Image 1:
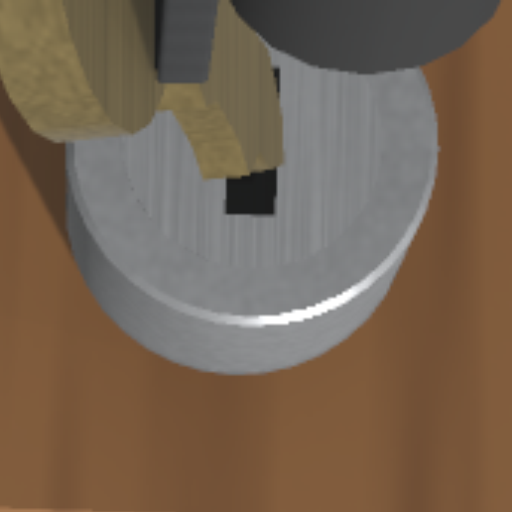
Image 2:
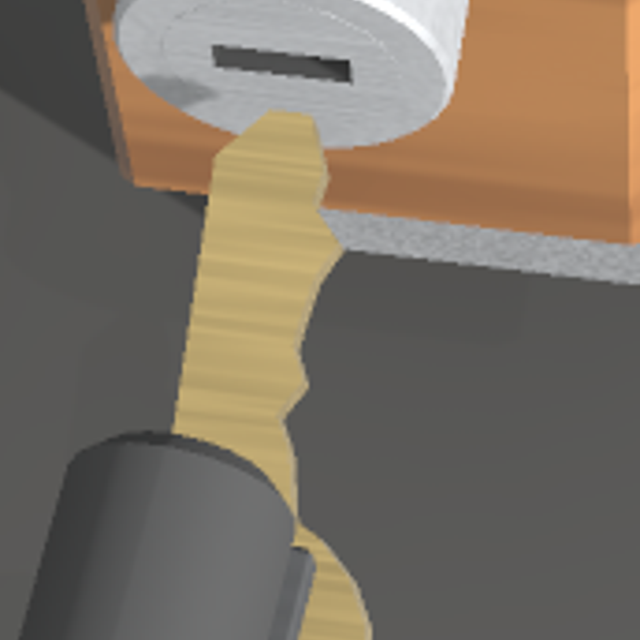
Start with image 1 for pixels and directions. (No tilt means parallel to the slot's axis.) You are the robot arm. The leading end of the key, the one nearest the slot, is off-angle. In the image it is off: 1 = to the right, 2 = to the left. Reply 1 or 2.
1
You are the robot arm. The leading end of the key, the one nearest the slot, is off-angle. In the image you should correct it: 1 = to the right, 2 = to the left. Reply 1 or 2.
2
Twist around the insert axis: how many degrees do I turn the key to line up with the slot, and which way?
2°, clockwise
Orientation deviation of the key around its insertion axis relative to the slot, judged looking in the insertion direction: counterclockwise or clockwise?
counterclockwise
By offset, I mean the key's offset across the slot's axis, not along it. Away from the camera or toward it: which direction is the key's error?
Toward the camera.
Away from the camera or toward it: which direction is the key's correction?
Away from the camera.
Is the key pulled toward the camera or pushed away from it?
pulled
